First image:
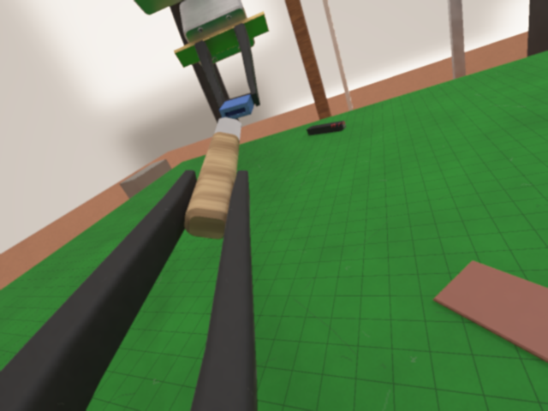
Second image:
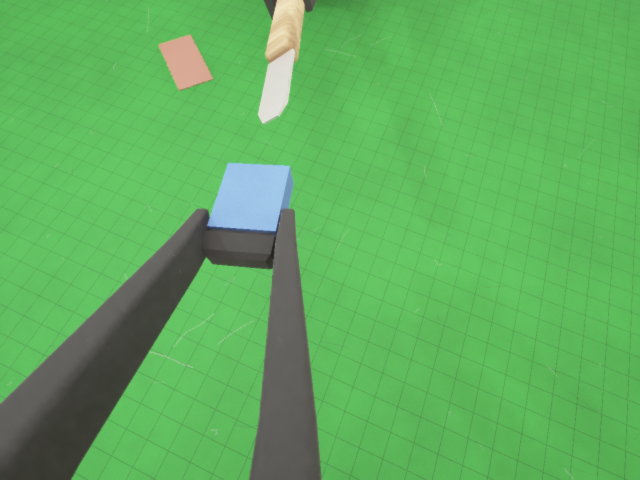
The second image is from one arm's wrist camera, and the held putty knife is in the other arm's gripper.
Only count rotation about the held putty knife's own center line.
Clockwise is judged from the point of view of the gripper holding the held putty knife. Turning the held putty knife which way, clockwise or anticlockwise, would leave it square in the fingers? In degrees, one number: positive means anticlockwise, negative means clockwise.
13
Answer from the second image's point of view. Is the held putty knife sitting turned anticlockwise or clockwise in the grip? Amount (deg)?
13 degrees anticlockwise
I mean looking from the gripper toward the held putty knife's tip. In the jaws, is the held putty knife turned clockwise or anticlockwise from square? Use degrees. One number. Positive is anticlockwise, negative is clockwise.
-13
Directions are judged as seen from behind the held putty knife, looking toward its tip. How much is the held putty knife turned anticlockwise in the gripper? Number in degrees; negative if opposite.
-13
